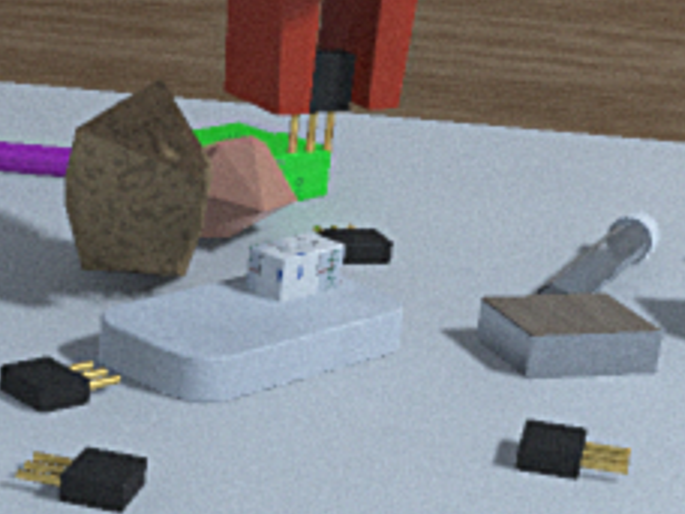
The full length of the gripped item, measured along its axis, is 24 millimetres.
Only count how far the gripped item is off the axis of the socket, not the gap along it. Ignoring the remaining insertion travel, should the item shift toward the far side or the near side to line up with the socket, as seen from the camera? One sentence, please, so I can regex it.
It should shift toward the far side.
